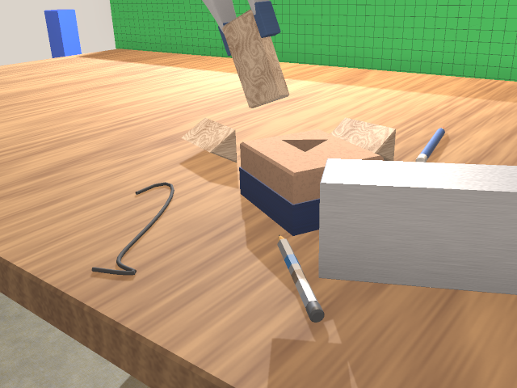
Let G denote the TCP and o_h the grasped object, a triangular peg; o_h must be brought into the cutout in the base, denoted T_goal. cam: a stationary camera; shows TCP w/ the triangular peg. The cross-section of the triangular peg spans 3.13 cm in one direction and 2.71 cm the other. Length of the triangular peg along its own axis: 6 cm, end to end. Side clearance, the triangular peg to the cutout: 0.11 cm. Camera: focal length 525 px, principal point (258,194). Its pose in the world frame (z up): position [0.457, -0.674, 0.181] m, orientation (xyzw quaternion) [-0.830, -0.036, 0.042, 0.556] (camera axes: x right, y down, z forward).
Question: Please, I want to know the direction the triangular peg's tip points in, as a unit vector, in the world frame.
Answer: [0.32, -0.22, -0.92]
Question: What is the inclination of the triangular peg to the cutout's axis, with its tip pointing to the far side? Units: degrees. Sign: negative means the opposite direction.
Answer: -15
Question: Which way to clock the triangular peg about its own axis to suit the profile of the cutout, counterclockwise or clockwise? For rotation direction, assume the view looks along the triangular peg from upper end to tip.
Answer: Clockwise
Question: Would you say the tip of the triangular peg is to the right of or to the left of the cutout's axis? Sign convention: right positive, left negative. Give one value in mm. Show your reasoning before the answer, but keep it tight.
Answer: Tip at (273,100), cutout at (304,143)
Gap along the axis ≈ 34.2 mm
Pushed straight in, it lands at (274,148)
Its miss has a component of 30.7 px left
Scale that way ≈ 1.38 px/mm
Offset = 30.7 / 1.38 = 22.2 mm
Answer: -22.2
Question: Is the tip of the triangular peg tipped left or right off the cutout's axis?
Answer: Right
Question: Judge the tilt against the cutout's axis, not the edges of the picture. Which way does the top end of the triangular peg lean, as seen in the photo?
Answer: Left
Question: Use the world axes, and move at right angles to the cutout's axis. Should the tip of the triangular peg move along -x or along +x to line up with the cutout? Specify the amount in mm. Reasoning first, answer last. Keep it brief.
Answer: Move right ≈ 22.2 mm, along [1.00, 0.05, 0.00]
Move to the far side ≈ 10.4 mm, along [-0.05, 1.00, 0.00]
x: 22.2 × 1.0 + 10.4 × -0.05 = 21.7 mm
Answer: +x, 21.7 mm
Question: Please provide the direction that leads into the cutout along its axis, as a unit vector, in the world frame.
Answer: [0.00, 0.00, -1.00]
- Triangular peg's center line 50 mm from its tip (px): (249,30)
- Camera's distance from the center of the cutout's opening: 38.8 cm
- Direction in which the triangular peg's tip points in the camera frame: [0.32, 0.94, 0.11]
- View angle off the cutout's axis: 73°
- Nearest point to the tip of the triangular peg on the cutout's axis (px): (305,97)
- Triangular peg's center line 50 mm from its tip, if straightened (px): (271,25)
